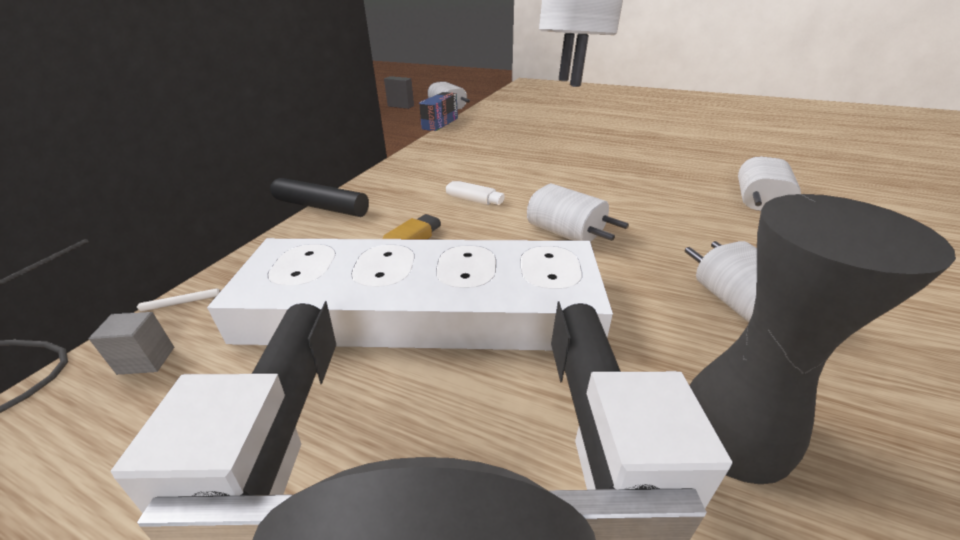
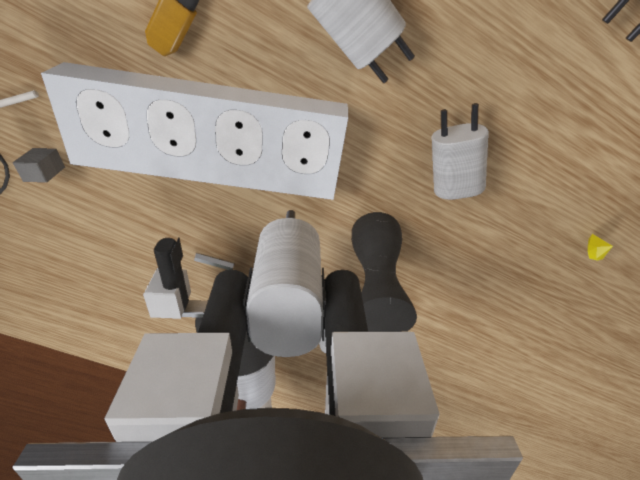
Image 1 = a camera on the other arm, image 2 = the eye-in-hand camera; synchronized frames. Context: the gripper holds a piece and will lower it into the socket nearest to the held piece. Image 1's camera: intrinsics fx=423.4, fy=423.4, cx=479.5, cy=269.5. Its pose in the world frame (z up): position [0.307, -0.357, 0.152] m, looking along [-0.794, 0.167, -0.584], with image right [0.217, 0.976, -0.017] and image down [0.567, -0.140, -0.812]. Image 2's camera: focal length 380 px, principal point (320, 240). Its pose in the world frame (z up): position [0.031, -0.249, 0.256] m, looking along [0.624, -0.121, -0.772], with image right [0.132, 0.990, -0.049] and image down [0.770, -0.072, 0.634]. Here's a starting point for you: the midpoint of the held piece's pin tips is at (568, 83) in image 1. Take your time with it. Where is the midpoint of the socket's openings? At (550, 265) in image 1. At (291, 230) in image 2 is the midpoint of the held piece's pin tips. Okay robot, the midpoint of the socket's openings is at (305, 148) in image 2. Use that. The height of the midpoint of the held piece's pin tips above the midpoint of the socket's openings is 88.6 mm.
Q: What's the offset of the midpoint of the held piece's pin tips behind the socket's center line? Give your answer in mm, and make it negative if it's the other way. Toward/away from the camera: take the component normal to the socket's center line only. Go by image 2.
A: -0.2
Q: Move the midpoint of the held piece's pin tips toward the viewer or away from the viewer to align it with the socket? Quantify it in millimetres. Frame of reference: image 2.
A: 0.2 mm away
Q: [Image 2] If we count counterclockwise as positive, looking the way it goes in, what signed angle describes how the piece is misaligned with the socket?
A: 6°
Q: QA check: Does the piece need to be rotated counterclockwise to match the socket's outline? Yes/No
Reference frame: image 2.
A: No
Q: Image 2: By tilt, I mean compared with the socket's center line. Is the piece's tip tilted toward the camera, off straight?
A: No.
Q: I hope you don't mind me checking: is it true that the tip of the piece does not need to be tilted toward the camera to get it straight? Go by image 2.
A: No
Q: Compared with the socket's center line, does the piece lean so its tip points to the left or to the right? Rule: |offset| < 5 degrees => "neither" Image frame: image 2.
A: neither
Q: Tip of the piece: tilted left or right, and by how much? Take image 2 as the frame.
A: Left by 3°
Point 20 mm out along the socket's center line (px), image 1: (553, 232)
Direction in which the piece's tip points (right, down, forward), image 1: [-0.05, 0.87, 0.49]
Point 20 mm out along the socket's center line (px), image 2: (302, 162)
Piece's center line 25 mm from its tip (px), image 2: (289, 261)
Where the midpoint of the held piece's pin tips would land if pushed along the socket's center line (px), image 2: (305, 148)
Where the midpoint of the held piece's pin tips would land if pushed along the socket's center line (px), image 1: (550, 265)
